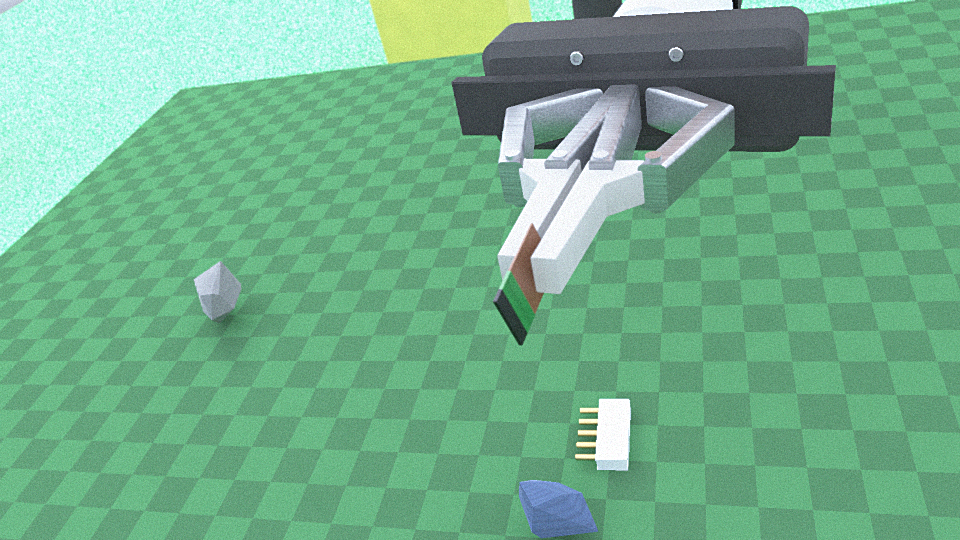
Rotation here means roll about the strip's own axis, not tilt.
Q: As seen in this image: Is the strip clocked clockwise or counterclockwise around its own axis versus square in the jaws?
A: counterclockwise
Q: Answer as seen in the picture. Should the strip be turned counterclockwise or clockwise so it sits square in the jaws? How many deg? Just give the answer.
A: clockwise, 10°
